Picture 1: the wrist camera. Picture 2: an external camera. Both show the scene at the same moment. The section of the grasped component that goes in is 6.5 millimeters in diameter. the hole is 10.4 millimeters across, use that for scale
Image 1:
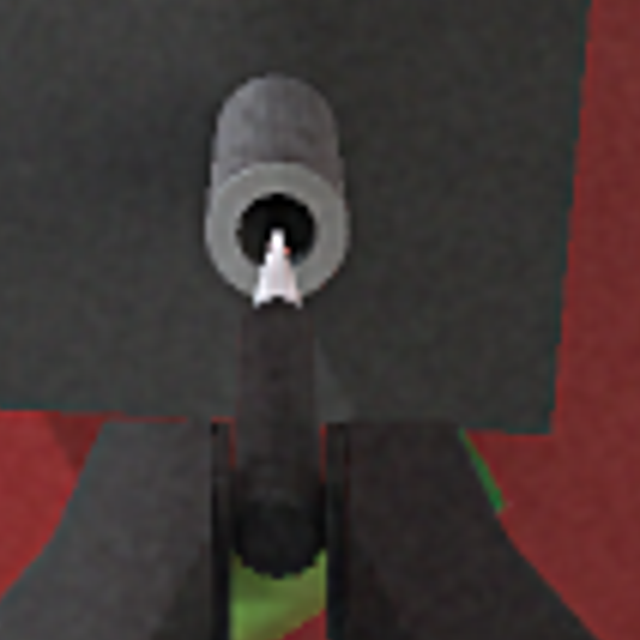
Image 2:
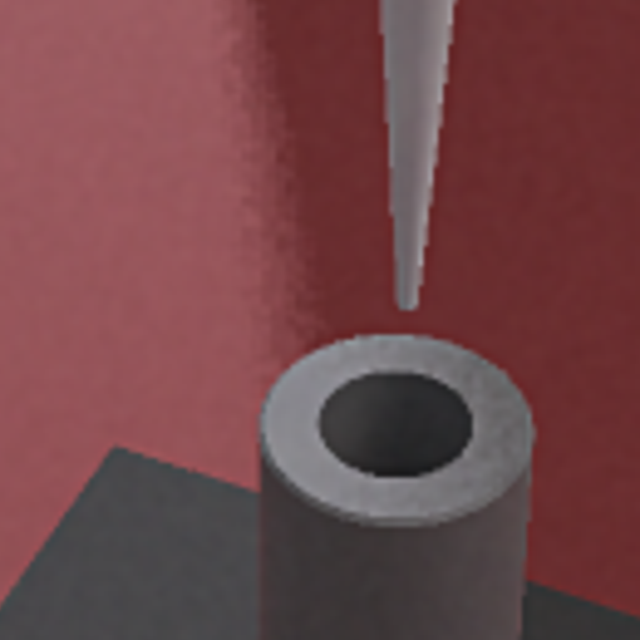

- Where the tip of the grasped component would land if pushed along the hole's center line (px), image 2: [404, 407]

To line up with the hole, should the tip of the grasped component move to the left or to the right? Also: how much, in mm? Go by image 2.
Left, 0.5 mm

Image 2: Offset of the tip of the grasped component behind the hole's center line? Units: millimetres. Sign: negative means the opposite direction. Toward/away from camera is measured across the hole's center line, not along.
1.6

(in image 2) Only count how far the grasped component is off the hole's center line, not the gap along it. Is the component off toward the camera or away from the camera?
away from the camera
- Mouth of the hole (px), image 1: [277, 233]
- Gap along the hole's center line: 9.3 mm
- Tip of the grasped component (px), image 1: [276, 238]
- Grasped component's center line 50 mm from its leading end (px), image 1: [277, 356]
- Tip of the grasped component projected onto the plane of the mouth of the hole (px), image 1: [276, 220]
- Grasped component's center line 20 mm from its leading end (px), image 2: [415, 63]
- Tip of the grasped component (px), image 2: [407, 304]
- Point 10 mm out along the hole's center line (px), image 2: [399, 312]
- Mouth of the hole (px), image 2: [395, 423]

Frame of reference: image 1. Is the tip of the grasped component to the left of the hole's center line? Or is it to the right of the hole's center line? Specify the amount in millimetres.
0.0 mm
